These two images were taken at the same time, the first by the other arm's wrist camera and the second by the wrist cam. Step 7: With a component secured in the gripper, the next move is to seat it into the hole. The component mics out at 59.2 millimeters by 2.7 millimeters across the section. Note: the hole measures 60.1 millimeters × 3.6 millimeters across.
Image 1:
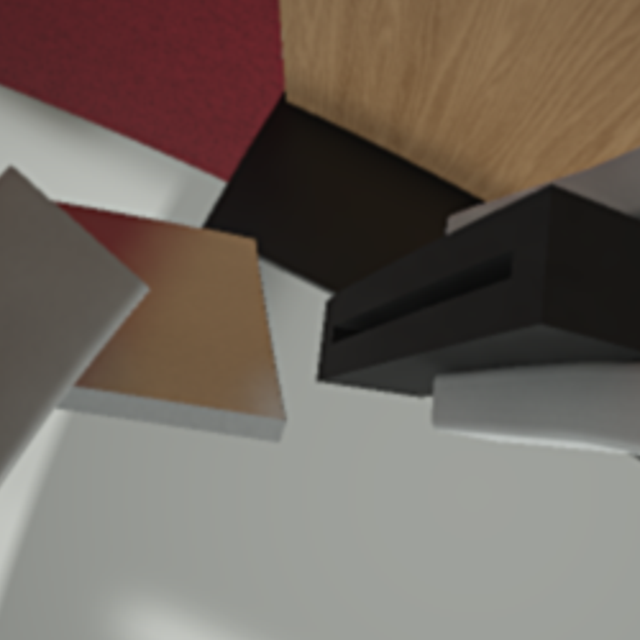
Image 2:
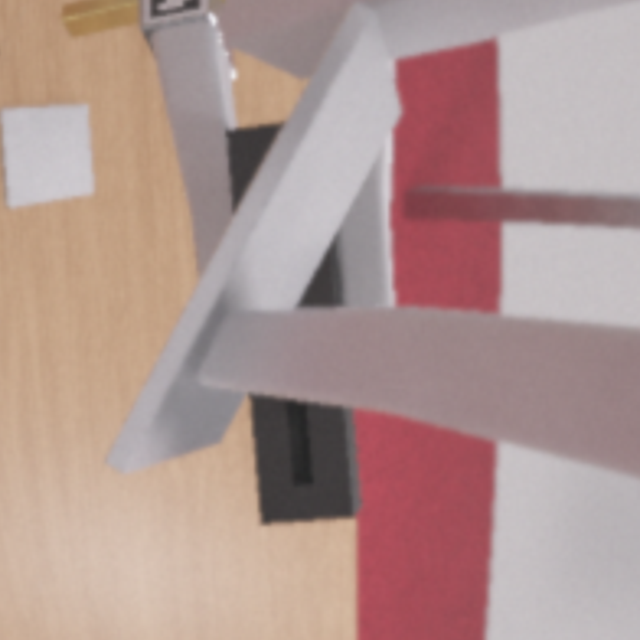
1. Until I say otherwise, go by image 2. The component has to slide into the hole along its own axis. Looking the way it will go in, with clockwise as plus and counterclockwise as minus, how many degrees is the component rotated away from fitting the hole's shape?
+35°
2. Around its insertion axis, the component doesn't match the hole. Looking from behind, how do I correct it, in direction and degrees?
Counter-clockwise by 35°
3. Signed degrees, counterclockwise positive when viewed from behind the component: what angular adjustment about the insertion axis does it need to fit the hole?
+35
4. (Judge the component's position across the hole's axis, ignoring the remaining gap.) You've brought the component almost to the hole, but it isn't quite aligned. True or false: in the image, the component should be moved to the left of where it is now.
True
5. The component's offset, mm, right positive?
5.5 mm
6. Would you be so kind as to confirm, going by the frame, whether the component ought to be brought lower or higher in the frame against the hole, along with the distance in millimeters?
Lower, 4.2 mm
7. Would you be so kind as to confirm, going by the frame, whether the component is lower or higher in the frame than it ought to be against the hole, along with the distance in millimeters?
Higher, 4.2 mm
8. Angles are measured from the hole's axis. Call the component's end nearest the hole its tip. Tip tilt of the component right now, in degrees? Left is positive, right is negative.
-2°
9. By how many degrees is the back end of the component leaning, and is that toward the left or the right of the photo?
2°, toward the left.
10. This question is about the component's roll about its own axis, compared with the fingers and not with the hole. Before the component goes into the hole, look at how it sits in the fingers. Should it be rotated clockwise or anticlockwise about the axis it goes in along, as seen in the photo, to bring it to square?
It should be rotated anticlockwise.
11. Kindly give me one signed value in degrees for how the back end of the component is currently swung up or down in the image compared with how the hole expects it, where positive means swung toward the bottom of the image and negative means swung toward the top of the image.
+3°
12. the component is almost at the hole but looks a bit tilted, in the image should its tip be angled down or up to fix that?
its tip should be angled down.
